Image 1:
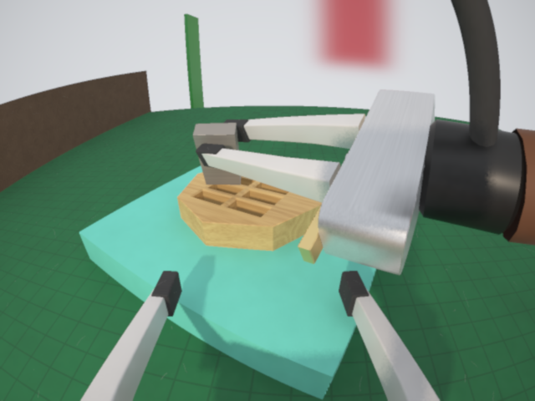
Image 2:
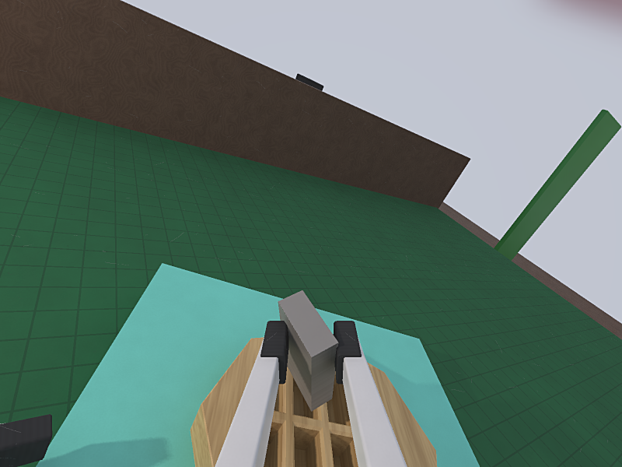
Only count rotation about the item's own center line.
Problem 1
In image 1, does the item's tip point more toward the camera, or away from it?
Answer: away
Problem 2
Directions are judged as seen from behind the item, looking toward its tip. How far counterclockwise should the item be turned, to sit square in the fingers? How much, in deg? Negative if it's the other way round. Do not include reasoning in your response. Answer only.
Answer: -30
